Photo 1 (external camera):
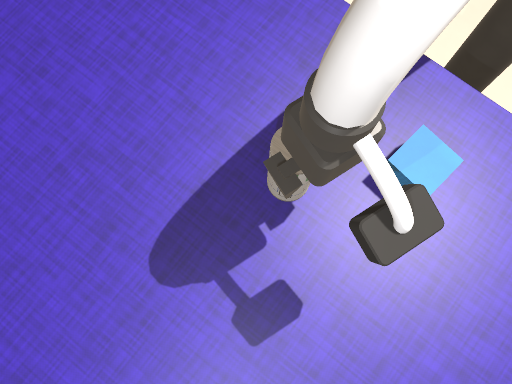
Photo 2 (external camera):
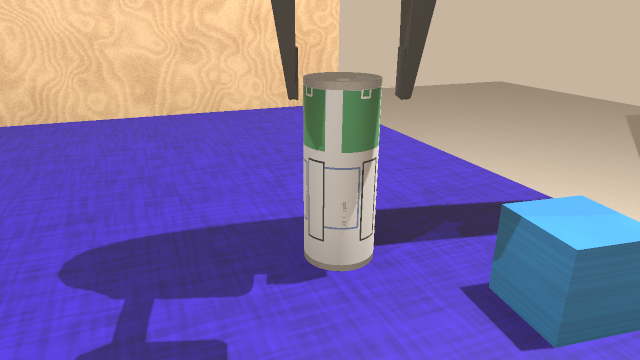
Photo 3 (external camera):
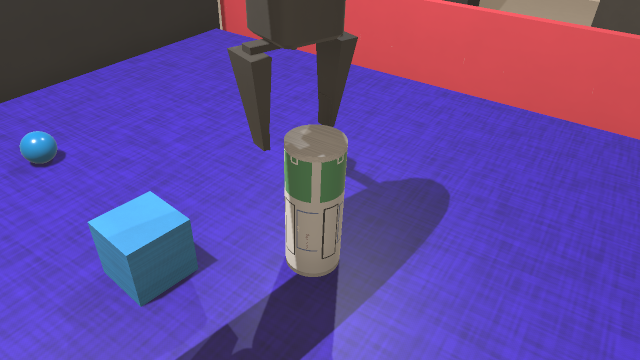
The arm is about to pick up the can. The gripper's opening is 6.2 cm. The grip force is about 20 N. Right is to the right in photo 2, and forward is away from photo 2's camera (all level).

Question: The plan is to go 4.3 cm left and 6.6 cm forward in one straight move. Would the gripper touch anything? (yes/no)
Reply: yes
